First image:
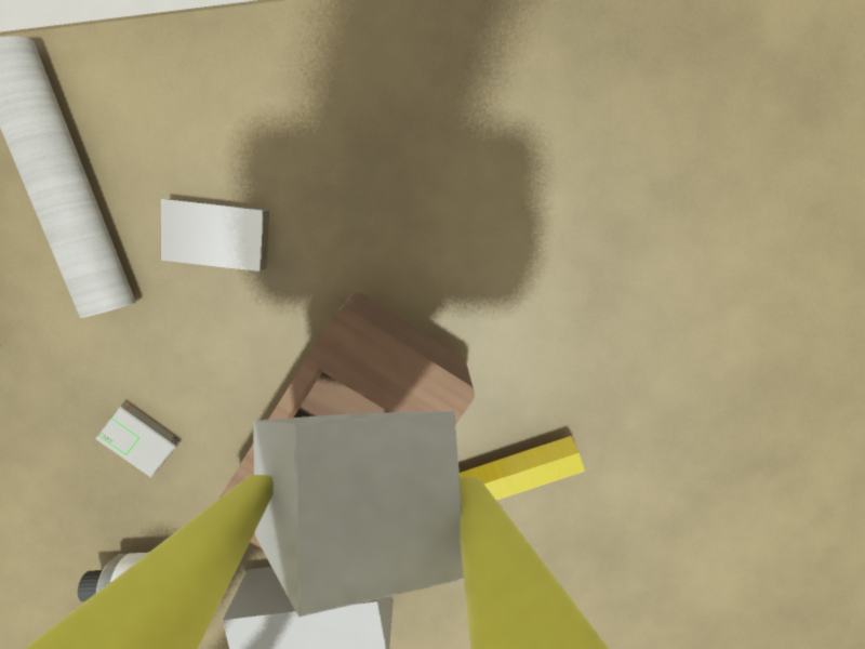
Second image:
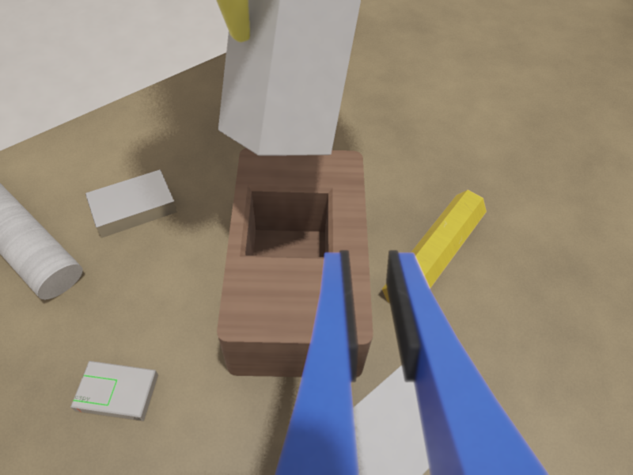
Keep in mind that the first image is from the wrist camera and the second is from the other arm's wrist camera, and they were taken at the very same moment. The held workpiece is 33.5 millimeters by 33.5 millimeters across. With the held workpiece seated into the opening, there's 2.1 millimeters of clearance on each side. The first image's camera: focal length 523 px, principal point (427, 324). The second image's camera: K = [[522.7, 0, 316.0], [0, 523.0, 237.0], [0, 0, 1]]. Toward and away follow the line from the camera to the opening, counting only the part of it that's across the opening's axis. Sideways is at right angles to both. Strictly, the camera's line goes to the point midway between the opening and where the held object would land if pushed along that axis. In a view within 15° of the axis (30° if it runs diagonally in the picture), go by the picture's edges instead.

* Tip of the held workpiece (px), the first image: (310, 470)
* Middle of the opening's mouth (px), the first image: (338, 435)
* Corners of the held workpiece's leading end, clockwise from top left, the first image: (253, 420), (359, 413), (364, 518), (255, 535)
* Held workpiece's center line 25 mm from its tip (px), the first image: (329, 479)
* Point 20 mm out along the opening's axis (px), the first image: (329, 459)
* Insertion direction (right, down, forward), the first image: [0.00, -0.22, 0.98]
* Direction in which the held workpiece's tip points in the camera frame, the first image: [-0.41, 0.16, 0.90]
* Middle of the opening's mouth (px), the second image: (288, 220)
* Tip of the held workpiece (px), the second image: (273, 142)
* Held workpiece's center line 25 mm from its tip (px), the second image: (283, 79)
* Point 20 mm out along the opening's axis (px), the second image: (288, 192)
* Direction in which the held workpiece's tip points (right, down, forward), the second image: [-0.18, 0.90, 0.39]
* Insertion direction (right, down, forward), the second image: [-0.03, 0.57, 0.82]
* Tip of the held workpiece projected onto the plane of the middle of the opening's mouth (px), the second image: (276, 209)
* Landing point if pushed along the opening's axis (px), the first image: (333, 416)
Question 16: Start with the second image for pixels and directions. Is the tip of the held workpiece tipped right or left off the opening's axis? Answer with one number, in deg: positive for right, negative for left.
-10
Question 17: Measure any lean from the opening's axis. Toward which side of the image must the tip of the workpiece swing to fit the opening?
Right
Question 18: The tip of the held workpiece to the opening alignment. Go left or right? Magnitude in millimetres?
5 mm right
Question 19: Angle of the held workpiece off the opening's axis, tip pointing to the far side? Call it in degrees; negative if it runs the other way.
-31
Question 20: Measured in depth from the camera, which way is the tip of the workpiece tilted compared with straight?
Toward the camera
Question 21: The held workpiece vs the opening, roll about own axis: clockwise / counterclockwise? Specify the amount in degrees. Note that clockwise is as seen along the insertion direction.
32° counterclockwise
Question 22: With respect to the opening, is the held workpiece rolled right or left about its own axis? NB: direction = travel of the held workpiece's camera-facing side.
Right
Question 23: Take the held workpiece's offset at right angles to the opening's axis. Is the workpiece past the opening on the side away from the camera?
Yes
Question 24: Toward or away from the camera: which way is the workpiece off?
Away from the camera
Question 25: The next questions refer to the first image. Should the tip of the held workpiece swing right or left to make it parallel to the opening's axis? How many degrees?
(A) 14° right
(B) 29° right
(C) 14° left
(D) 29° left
A
